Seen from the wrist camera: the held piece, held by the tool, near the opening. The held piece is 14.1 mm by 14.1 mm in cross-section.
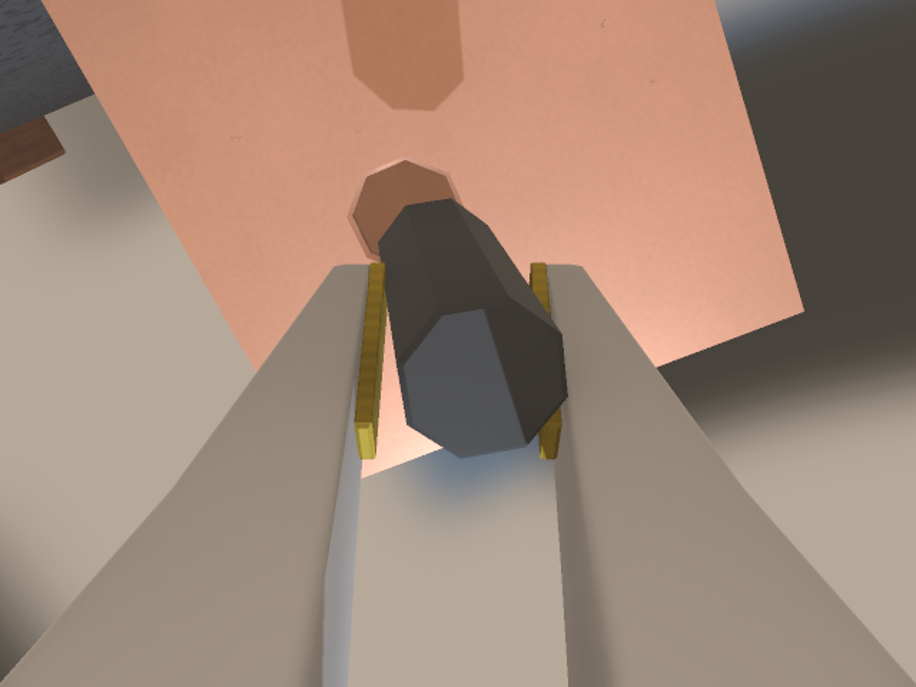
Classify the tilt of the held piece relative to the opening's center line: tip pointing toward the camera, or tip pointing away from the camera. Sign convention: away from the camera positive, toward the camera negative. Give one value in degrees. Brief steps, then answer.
Tip at (435, 254)
30 mm back along its center line: (466, 335)
If it were straight, that would be at (430, 349)
The difference has a component of 17.7 px toward the camera
At about 9.52 px/mm, that's 17.7 / 9.52 = 1.9 mm
Its rear end leans asin(1.9 / 30) = 4° that way, so its tip points away from the camera
Answer: 4
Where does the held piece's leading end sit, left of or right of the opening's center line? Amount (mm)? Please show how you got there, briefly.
Tip at (435, 254), opening at (407, 216)
Gap along the axis ≈ 15.5 mm
Pushed straight in, it lands at (437, 221)
Its miss has a component of 30.7 px right
Scale that way ≈ 6.95 px/mm
Offset = 30.7 / 6.95 = 4.4 mm
Answer: right, 4.4 mm
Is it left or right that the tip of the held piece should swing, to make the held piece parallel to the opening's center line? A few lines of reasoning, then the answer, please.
Tip at (435, 254)
30 mm back along its center line: (466, 335)
If it were straight, that would be at (430, 349)
The difference has a component of 33.6 px right
At about 10.36 px/mm, that's 33.6 / 10.36 = 3.2 mm
Its rear end leans asin(3.2 / 30) = 6° that way, so its tip points left
Answer: right
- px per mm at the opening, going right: 7.0
